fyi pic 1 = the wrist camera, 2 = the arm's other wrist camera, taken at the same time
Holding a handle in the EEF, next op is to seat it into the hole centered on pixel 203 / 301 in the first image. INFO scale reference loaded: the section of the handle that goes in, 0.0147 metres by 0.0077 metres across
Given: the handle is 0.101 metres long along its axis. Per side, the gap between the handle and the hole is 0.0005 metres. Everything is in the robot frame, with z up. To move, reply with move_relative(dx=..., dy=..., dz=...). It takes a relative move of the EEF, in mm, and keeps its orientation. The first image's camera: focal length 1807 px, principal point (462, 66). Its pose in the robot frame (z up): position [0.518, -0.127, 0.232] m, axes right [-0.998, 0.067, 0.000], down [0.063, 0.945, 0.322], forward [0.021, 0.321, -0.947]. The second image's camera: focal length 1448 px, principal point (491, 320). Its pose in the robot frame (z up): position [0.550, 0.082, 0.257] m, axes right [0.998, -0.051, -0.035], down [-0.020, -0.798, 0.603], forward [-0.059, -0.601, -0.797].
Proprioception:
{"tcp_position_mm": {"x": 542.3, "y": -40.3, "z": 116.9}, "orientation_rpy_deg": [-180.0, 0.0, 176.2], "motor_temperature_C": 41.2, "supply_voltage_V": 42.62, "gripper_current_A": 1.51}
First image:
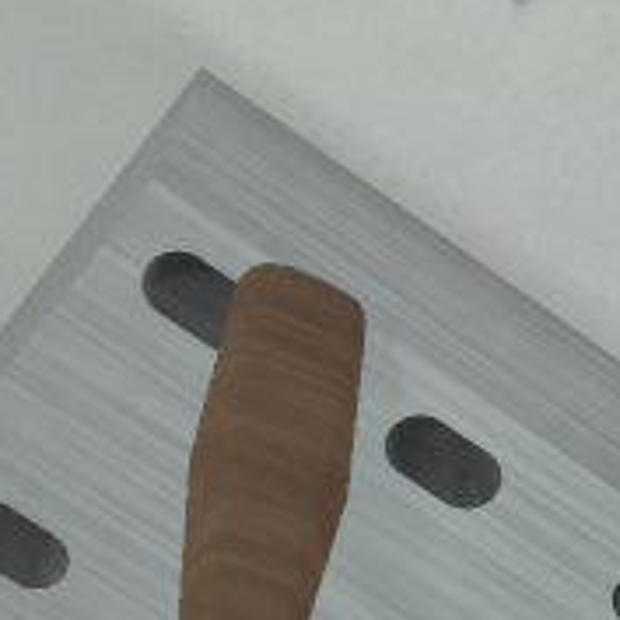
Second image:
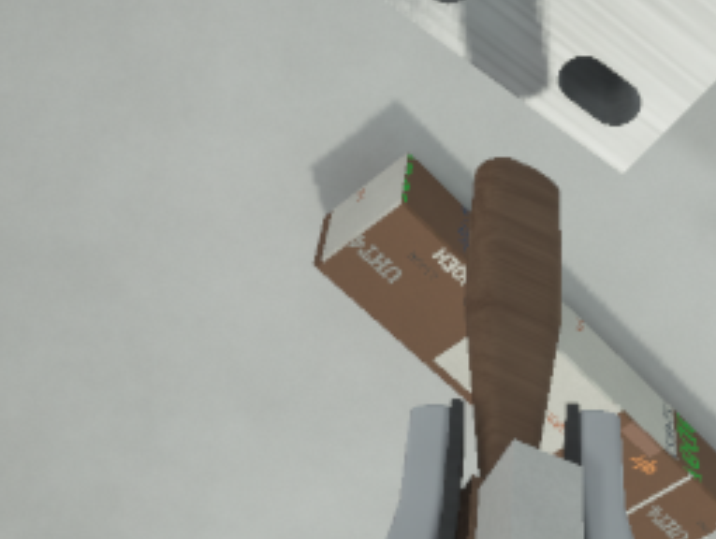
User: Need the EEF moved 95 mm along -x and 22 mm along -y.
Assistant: move_relative(dx=-95.0, dy=-22.0, dz=0.0)
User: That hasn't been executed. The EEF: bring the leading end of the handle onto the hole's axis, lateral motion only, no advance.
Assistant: move_relative(dx=13.7, dy=7.2, dz=0.0)
